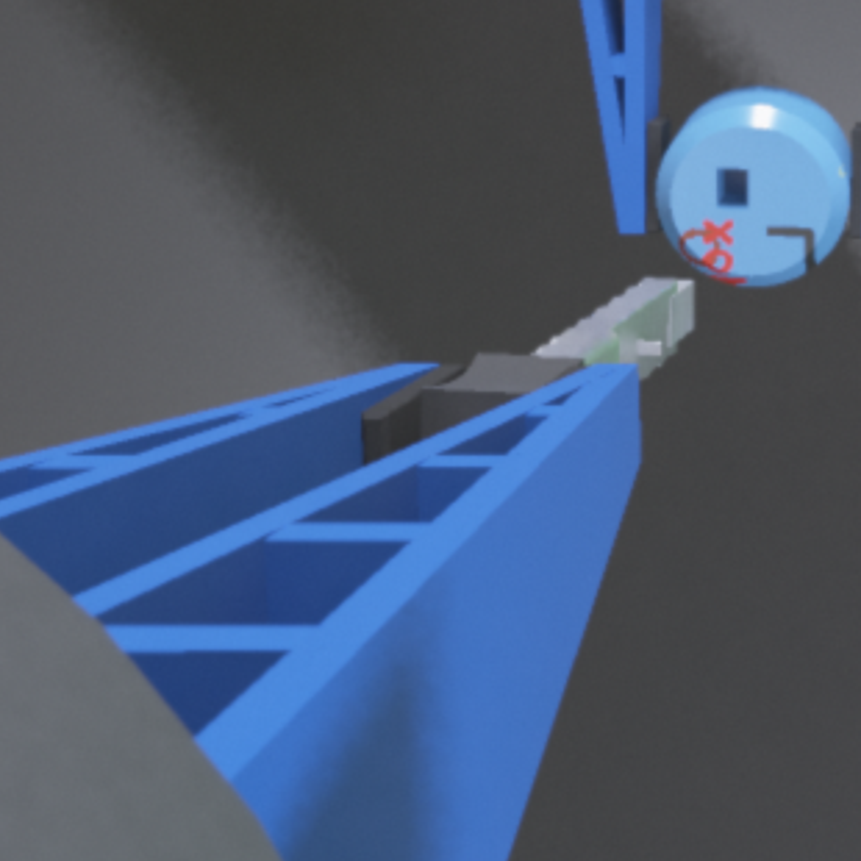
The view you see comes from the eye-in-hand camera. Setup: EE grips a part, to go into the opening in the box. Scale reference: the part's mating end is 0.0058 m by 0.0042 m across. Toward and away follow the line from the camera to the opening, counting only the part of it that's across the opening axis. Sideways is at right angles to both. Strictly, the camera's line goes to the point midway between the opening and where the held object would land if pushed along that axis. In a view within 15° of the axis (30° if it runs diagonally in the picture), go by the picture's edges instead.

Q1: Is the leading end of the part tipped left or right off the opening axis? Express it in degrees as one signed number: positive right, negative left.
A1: 8

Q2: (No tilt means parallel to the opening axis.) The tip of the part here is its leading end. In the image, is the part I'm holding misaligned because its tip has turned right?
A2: Yes

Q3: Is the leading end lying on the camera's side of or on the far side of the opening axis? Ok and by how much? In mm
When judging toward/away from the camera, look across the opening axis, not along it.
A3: 0.1 mm to the far side

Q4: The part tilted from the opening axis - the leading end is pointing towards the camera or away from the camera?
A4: Away

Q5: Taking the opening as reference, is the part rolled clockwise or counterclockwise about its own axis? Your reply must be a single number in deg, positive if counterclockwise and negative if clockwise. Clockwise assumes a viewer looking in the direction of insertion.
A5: 0

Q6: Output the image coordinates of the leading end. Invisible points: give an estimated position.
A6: x=678, y=301

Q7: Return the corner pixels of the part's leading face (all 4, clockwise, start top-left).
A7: x=665, y=283, x=691, y=284, x=691, y=319, x=665, y=318

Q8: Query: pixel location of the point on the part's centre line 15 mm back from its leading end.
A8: x=643, y=328

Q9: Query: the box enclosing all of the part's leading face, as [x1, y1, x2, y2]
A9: [665, 283, 691, 319]

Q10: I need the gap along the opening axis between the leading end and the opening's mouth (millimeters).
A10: 51.0

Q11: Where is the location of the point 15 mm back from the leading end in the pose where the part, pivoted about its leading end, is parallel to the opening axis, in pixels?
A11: x=657, y=344

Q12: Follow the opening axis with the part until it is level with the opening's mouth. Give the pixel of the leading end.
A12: x=732, y=189

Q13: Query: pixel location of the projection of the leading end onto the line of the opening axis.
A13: x=678, y=301
